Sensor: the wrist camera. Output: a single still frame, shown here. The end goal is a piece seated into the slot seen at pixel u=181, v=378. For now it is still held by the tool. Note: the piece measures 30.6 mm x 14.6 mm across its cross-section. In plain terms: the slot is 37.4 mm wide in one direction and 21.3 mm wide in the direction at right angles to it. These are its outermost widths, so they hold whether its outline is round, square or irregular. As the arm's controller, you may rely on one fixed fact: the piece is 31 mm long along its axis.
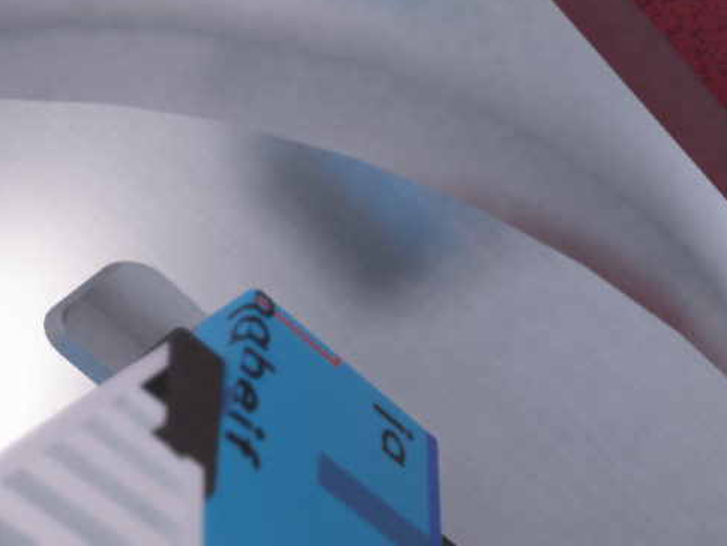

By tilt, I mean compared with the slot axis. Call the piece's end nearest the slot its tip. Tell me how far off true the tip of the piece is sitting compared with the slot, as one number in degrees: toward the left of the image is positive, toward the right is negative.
4°
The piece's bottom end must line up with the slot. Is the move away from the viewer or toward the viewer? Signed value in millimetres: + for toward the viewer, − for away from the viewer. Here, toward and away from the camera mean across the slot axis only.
-23
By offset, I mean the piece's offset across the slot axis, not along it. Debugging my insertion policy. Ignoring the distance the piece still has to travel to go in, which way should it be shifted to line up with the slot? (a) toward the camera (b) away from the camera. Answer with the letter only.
b
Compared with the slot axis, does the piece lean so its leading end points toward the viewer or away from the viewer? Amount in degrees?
toward, 1°
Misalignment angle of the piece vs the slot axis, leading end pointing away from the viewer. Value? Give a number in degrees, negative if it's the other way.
-1
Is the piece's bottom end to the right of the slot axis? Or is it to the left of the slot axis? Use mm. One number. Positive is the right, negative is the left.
16
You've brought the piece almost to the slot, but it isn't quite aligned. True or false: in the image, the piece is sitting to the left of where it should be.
False
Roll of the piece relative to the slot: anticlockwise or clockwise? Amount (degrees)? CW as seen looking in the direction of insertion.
0°
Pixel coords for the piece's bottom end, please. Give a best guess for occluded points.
[306, 393]
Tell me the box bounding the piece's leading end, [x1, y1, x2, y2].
[167, 283, 442, 487]
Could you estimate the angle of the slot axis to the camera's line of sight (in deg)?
50°
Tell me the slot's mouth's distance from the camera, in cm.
13.0 cm
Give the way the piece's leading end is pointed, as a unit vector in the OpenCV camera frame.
[0.14, -0.49, 0.86]
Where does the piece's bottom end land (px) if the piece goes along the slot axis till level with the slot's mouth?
[325, 300]
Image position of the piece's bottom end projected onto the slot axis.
[146, 470]
